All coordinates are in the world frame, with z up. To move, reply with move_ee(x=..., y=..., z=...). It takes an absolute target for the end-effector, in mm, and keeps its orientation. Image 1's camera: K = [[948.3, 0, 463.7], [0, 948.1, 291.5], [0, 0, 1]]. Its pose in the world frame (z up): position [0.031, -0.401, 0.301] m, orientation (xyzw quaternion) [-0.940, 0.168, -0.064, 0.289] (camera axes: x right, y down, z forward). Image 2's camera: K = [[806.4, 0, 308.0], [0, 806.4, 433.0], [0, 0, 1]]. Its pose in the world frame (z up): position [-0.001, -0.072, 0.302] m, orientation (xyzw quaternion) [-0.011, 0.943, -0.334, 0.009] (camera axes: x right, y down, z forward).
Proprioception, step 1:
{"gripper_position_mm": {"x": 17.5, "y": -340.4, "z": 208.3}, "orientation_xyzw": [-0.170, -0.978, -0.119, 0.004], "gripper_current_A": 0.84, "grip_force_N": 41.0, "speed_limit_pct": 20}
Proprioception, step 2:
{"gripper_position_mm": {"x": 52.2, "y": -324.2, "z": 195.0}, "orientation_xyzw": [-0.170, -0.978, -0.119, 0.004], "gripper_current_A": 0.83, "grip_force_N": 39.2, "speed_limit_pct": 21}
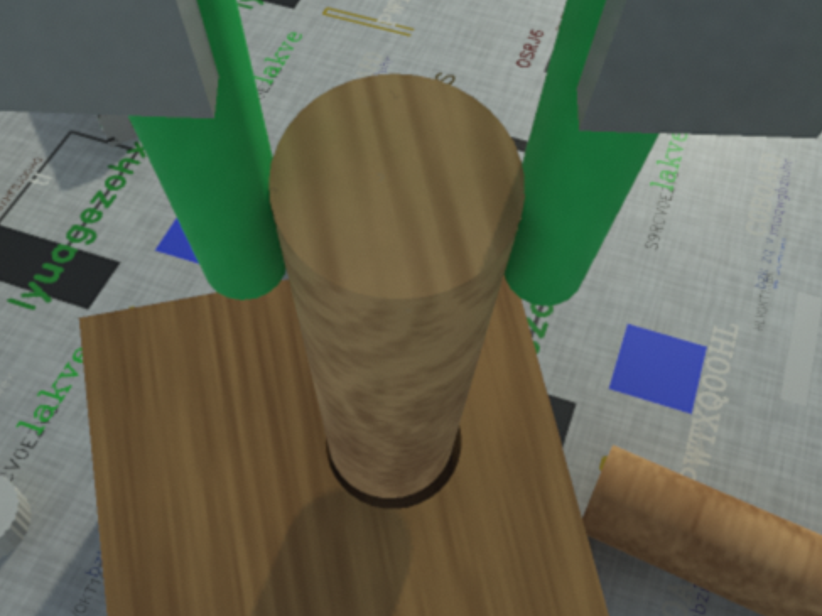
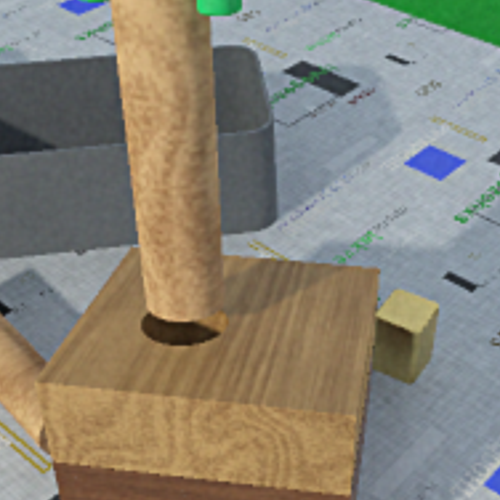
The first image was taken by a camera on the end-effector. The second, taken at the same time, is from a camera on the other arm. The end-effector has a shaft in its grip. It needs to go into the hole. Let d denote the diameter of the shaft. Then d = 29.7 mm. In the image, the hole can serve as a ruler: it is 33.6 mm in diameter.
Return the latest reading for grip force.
39.2 N
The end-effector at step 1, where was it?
{"x": 17.5, "y": -340.4, "z": 208.3}
